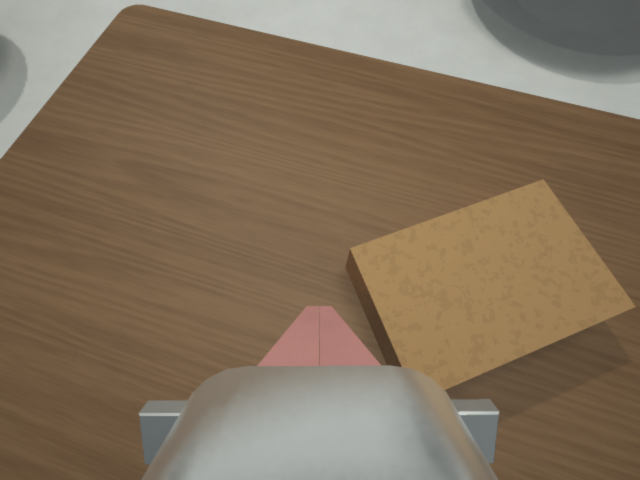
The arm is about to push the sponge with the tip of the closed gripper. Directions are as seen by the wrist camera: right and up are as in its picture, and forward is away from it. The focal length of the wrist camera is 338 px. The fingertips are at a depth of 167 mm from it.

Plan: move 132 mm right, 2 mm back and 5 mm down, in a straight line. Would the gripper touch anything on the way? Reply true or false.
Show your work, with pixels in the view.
Path of the gripper's tip: (319, 316) to (589, 328)
Height above the table: 13 mm to 13 mm
After 19 mm, a finger hits the sponge at (381, 317).
Answer: true

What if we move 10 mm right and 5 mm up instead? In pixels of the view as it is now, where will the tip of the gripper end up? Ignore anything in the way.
(340, 306)

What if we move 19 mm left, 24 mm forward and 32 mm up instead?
(285, 251)
